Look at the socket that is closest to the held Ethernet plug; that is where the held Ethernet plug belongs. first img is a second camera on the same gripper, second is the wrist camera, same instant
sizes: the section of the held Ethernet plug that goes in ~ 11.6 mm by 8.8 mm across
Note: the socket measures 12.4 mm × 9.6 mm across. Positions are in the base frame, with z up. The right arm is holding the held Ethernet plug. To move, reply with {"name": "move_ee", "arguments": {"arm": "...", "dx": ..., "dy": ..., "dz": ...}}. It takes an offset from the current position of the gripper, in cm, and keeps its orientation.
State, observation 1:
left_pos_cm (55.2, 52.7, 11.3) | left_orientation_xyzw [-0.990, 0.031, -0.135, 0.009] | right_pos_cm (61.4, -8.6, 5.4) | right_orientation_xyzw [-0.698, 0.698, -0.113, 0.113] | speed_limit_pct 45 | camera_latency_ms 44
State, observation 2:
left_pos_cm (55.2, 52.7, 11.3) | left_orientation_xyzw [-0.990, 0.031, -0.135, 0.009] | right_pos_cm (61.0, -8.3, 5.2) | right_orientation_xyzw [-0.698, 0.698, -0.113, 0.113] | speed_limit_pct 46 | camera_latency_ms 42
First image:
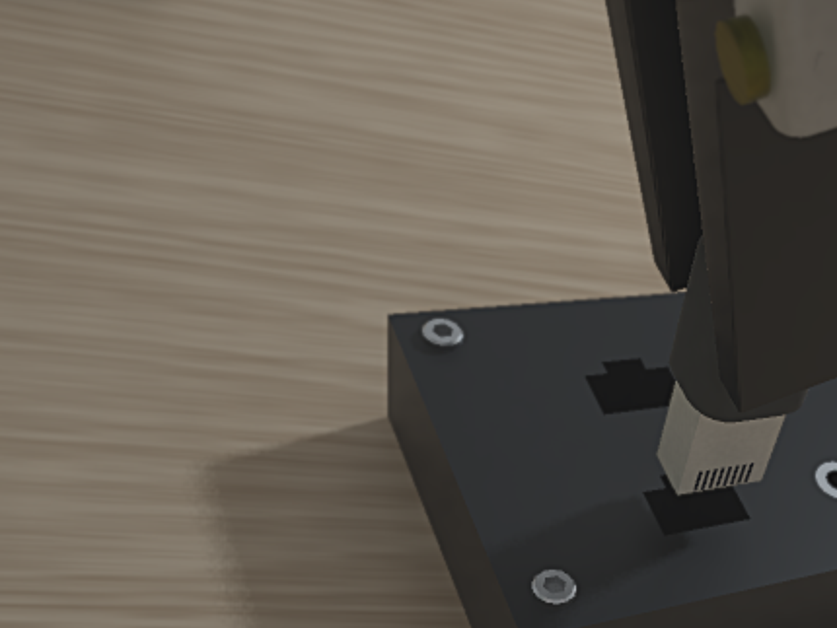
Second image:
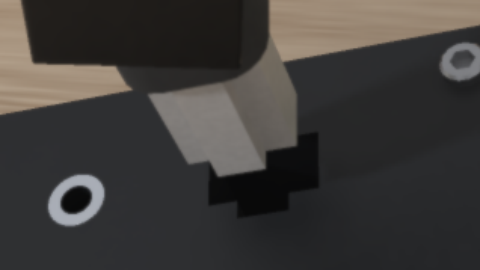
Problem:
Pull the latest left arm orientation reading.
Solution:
[-0.990, 0.031, -0.135, 0.009]
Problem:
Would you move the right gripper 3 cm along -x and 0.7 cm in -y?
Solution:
{"name": "move_ee", "arguments": {"arm": "right", "dx": -3.0, "dy": -0.7, "dz": 0.0}}
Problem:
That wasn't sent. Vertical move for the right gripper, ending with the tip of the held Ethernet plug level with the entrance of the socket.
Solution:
{"name": "move_ee", "arguments": {"arm": "right", "dx": 0.0, "dy": 0.0, "dz": -0.7}}
